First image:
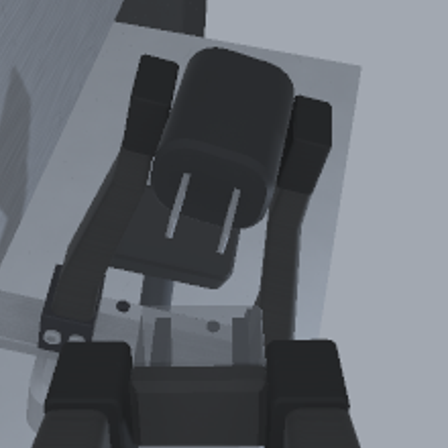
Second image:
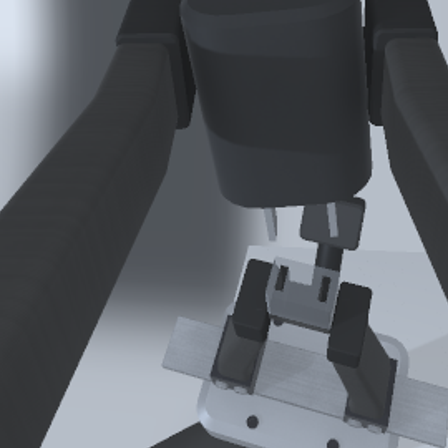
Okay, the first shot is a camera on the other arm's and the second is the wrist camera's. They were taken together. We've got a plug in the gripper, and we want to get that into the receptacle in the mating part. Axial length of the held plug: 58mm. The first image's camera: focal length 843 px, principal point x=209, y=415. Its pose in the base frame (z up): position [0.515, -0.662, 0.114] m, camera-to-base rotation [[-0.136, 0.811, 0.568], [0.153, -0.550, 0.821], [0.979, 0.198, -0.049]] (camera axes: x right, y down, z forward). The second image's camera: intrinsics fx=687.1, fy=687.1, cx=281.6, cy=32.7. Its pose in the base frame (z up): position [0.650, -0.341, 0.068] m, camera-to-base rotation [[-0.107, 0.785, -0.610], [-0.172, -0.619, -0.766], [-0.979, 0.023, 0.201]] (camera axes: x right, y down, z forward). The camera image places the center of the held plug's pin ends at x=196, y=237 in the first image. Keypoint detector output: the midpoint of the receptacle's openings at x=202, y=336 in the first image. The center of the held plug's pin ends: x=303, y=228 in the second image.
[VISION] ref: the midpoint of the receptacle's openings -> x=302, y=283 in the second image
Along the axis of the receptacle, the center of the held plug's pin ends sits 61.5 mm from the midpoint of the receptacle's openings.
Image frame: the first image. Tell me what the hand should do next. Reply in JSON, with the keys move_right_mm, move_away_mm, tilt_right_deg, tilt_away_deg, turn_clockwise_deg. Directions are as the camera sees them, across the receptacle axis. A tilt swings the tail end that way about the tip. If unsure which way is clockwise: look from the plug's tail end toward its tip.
{"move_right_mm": 2.0, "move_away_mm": -8.4, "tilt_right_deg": -9, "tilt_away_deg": 21, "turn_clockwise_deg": 16}

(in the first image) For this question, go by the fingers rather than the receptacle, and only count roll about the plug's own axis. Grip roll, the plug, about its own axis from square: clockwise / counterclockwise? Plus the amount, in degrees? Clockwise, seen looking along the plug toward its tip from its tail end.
0°
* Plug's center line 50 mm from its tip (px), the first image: x=233, y=108
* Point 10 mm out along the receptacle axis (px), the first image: x=203, y=308
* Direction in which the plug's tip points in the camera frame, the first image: [-0.19, 0.81, -0.56]
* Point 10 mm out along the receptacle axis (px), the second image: x=302, y=271
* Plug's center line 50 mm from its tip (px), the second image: x=274, y=22
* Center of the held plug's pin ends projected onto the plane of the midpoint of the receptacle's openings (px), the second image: x=304, y=314
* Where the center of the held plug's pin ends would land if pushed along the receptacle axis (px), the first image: x=188, y=378
